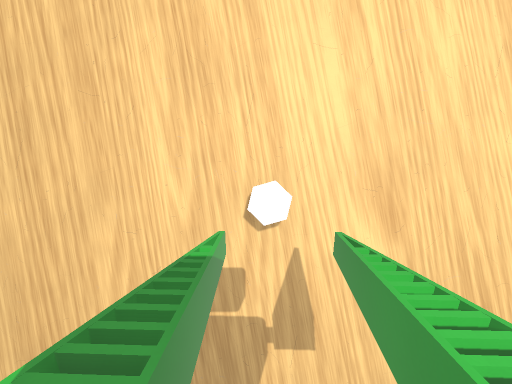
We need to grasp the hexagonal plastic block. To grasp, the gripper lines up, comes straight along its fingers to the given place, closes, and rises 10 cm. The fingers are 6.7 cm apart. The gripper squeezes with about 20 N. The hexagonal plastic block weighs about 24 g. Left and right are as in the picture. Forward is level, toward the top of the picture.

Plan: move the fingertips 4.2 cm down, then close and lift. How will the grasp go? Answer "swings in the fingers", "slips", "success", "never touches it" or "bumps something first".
never touches it
